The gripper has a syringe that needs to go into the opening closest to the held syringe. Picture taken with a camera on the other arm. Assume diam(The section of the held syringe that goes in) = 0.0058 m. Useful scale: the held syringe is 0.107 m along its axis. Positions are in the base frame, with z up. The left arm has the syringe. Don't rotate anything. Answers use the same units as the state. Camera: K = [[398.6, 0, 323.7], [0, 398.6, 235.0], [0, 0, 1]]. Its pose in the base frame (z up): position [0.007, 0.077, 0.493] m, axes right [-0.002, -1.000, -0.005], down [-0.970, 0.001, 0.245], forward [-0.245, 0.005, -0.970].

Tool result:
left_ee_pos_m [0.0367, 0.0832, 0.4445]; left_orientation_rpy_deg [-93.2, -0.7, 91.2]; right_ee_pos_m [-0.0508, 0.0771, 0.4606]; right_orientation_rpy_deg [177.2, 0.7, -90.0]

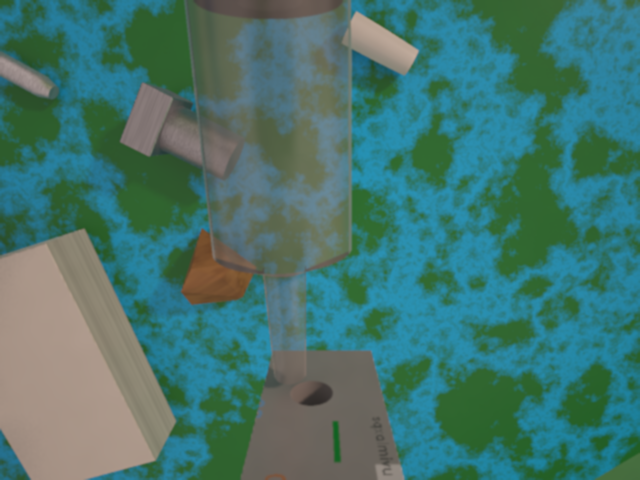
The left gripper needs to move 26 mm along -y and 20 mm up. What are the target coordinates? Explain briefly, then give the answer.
Now at [0.0367, 0.0832, 0.4445]
Move by [0.0000, -0.0260, 0.0200]
x: 0.0367 + 0.0000 = 0.0367
y: 0.0832 - 0.0260 = 0.0572
z: 0.4445 + 0.0200 = 0.4645
=> [0.0367, 0.0572, 0.4645]
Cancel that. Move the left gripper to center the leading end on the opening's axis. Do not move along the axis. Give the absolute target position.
[0.0368, 0.0800, 0.4458]
